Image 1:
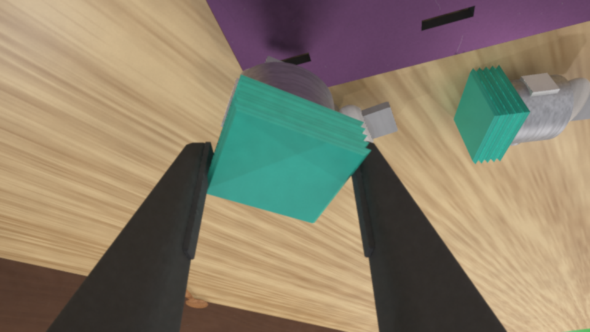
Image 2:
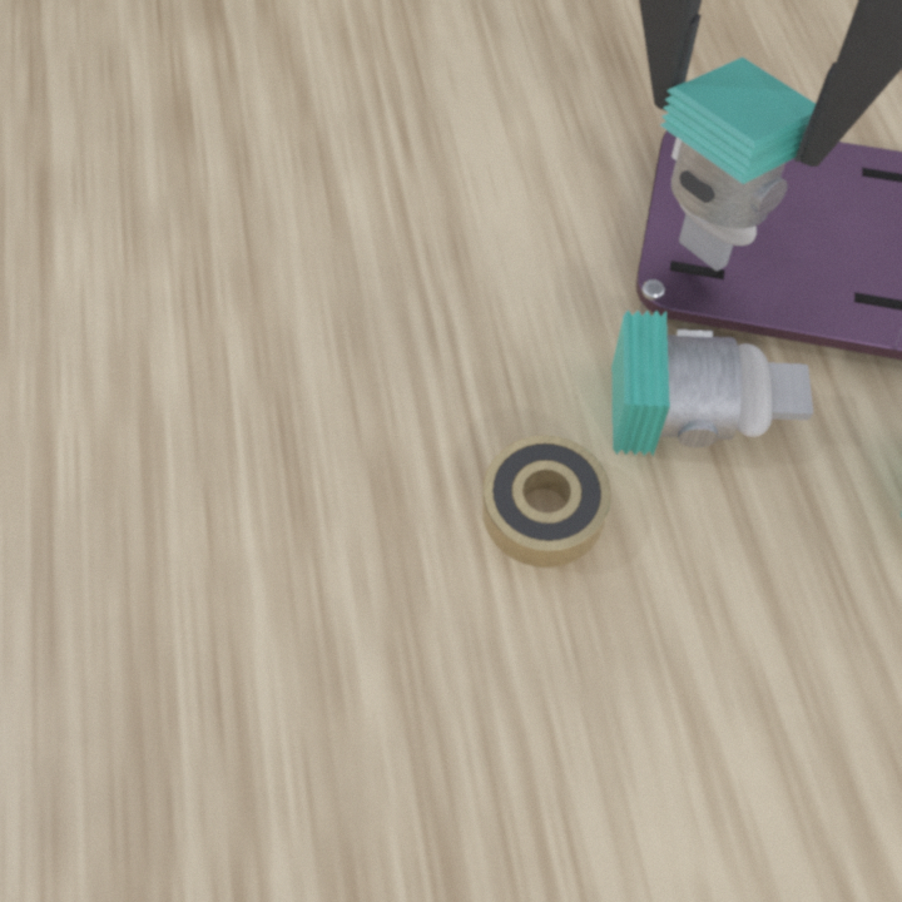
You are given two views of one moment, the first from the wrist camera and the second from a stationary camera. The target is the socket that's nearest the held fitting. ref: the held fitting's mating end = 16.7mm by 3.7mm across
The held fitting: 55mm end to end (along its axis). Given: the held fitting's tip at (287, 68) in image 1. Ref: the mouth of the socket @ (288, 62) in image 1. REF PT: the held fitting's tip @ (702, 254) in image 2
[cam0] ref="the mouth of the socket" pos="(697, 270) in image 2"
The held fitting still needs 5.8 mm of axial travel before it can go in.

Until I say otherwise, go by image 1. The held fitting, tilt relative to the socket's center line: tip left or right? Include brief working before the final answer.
Tip at (287, 68)
50 mm back along its center line: (281, 161)
If it were straight, that would be at (291, 184)
The difference has a component of 8.4 px left
At about 3.88 px/mm, that's 8.4 / 3.88 = 2.2 mm
Its rear end leans asin(2.2 / 50) = 3° that way, so its tip points right
So: right
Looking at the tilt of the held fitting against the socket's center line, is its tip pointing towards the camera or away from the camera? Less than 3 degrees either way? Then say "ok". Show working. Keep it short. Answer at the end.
If it were straight, the held fitting would be seen about 37° from end-on
It's seen about 26° from end-on
Its rear end leans 37 - 26 = 11° towards the camera, so its tip points away from the camera
So: away
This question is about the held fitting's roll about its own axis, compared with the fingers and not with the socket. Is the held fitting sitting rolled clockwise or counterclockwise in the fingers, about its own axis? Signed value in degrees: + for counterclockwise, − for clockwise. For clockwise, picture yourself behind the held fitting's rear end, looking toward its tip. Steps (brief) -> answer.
Across its tip, its midline runs from (266, 60) to (307, 76)
Square in the fingers, that would run from (265, 68) to (309, 68)
So it's rolled about 23° clockwise
So: -23
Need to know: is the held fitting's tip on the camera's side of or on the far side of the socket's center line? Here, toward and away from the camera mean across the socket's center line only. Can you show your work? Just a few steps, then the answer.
Image 1: tip at (287, 68), socket at (288, 62)
Image 2: tip at (702, 254), socket at (697, 270)
Let g be the gap along the axis, d the offset away from image 1's camera, and s the offset to the right in image 1
s ≈ -0.3 mm
In image 1 it looks 2.0 mm out along the axis: 0.58 g + 0.81 d = 2.0
In image 2 it looks 5.0 mm out along the axis: 0.63 g - 0.77 d - 0.12 s = 5.0
Solving: g = 5.8 mm, d = -1.7 mm
So: camera's side
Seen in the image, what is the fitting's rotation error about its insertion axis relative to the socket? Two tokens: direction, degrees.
clockwise 40
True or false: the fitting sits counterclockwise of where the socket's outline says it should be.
False.
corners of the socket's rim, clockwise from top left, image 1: (265, 64), (308, 52), (311, 61), (268, 72)
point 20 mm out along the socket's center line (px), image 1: (289, 98)
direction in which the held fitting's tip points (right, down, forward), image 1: [0.01, -0.68, 0.73]
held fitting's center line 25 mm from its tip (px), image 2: (721, 188)
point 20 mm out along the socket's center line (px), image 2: (710, 228)
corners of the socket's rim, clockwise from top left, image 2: (670, 260), (725, 269), (723, 280), (669, 270)
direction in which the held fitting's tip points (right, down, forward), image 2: [-0.04, 0.62, 0.78]
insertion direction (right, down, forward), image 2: [0.01, 0.47, 0.88]
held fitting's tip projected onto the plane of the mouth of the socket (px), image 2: (698, 266)
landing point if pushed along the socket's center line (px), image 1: (287, 59)
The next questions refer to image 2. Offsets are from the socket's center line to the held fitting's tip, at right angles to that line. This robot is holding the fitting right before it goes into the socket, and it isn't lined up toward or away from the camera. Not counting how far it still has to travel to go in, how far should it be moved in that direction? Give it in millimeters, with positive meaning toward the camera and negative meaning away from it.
+1.7 mm
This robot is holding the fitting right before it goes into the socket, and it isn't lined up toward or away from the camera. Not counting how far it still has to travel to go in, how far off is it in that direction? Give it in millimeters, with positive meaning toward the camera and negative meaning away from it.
-1.7 mm
